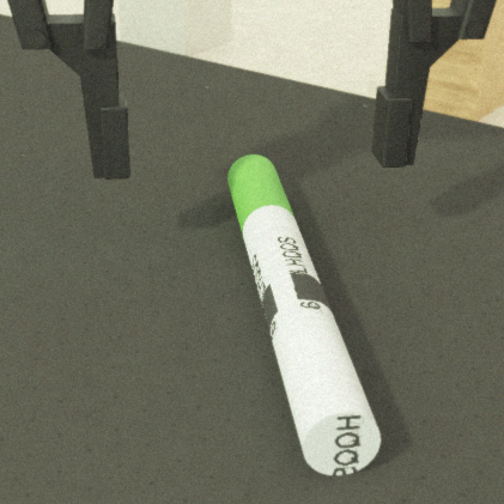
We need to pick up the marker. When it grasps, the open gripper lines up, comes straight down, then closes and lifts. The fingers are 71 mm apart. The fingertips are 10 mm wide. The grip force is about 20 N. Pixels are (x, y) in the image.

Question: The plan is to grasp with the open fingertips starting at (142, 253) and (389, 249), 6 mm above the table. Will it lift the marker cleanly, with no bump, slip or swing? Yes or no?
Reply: Yes
